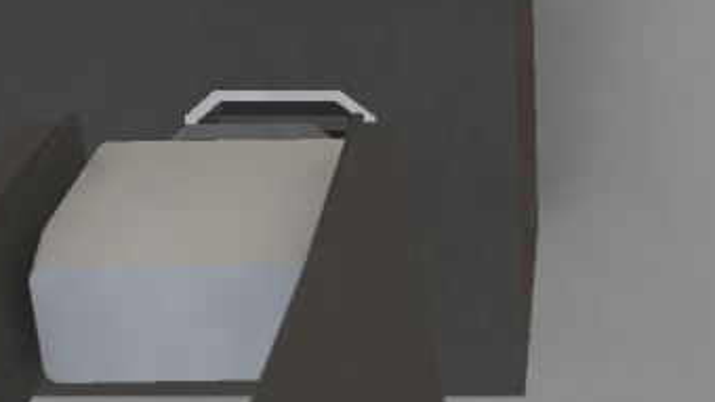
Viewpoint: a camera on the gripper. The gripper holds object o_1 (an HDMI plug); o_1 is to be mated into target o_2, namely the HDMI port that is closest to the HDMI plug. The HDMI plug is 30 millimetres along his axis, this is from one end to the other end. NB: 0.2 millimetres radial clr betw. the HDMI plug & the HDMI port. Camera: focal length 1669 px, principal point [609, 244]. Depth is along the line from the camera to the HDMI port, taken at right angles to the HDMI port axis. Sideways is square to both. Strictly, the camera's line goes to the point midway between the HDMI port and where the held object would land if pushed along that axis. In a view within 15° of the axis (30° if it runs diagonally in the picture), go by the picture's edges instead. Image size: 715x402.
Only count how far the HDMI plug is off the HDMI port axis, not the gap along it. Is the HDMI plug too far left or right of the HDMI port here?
left
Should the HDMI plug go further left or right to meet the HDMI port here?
right
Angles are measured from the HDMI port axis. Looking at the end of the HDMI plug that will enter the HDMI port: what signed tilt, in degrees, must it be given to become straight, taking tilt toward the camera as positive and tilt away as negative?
4°
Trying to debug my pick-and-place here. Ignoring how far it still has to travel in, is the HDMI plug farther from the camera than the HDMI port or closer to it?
Closer
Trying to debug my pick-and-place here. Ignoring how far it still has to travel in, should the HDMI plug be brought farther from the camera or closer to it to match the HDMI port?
Farther
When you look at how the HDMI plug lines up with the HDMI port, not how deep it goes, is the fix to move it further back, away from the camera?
Yes
